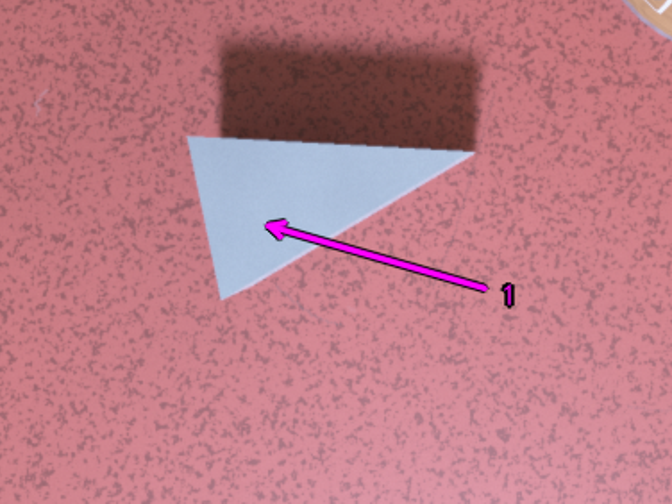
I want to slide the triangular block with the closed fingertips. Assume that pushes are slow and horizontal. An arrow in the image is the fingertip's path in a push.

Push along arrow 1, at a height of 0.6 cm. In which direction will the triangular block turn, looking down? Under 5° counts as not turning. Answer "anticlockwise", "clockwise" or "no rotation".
clockwise
